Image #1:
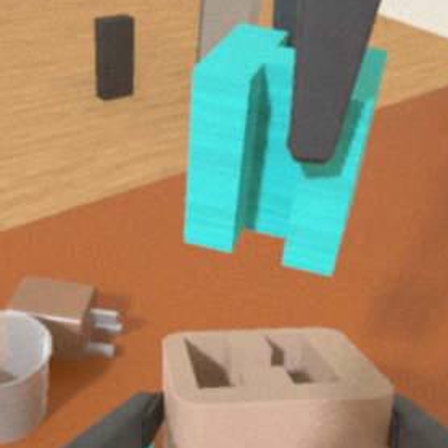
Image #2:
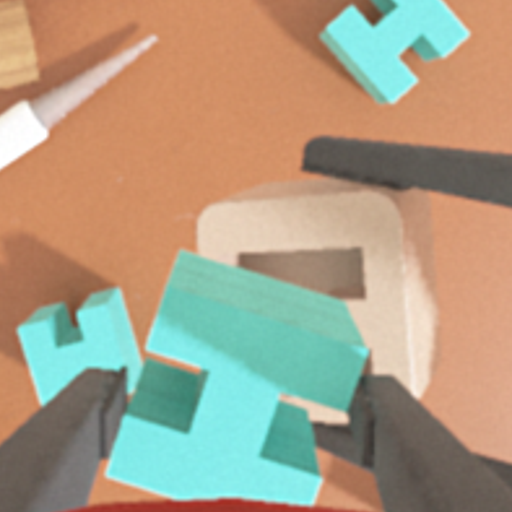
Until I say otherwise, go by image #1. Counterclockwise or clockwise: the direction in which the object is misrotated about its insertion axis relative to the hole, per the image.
clockwise
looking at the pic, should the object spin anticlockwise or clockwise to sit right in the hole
anticlockwise
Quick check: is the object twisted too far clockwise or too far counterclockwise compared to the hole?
clockwise
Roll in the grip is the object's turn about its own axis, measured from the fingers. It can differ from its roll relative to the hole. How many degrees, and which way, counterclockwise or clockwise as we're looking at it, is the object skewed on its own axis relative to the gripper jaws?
17 degrees clockwise
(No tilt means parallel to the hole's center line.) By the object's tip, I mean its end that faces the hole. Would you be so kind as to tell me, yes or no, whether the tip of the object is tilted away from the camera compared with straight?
Yes
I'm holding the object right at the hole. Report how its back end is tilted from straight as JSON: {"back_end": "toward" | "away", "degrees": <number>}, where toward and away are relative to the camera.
{"back_end": "toward", "degrees": 20}
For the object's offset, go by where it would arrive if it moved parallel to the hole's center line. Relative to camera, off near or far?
Far
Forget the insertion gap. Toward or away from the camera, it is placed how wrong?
Too far away from the camera
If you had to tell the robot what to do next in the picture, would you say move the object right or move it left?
I'd say move it left.
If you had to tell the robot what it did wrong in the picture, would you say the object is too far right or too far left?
I'd say it's too far right.
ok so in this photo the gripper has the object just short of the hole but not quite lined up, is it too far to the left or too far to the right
too far to the right
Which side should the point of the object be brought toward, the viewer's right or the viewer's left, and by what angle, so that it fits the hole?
The viewer's right, 5°
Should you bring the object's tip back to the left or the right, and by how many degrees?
The right, 5°
